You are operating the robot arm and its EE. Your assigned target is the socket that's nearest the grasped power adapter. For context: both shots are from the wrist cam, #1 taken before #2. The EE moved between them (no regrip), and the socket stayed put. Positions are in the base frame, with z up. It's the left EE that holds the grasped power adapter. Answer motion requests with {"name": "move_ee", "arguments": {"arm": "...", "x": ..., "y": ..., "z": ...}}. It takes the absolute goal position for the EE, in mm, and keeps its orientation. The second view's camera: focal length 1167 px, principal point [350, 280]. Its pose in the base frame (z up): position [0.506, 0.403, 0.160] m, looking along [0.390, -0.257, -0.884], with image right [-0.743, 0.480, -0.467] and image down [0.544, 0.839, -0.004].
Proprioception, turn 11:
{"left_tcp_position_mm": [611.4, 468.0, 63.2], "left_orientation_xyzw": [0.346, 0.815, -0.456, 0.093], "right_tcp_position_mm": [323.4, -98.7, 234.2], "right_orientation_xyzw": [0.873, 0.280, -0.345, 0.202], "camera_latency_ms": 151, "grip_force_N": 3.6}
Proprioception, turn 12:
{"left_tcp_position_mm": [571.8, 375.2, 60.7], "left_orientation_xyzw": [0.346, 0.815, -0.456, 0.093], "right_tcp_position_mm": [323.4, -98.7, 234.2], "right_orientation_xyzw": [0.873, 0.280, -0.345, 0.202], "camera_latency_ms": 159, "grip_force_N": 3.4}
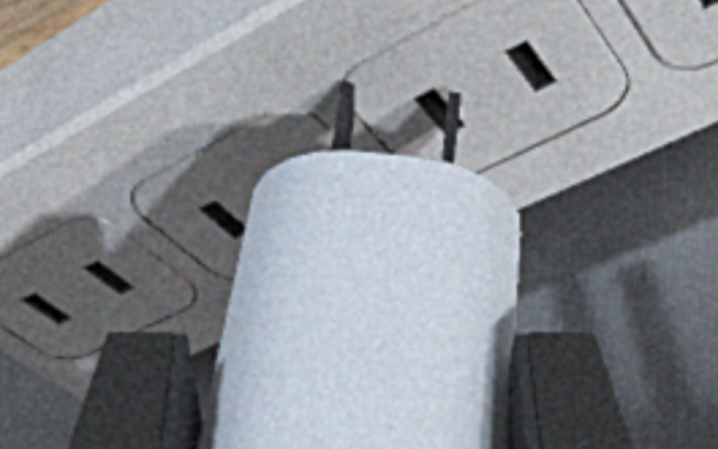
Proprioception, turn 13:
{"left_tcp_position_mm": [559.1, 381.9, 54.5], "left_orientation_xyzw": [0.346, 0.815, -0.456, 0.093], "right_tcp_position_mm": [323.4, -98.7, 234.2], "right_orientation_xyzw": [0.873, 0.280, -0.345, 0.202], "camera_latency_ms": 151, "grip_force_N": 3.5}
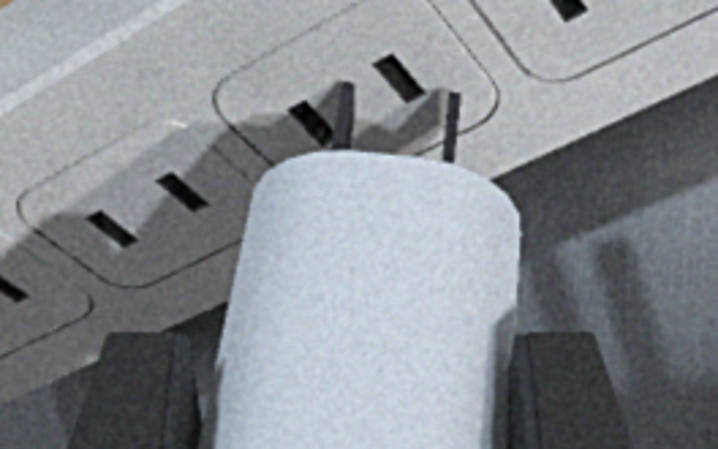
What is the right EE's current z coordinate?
234.2 mm

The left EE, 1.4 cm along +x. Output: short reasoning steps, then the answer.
Now at [559.1, 381.9, 54.5]
Move by [14.0, 0.0, 0.0]
x: 559.1 + 14.0 = 573.1
y: 381.9 + 0.0 = 381.9
z: 54.5 + 0.0 = 54.5
Answer: {"name": "move_ee", "arguments": {"arm": "left", "x": 573.1, "y": 381.9, "z": 54.5}}

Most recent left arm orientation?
[0.346, 0.815, -0.456, 0.093]
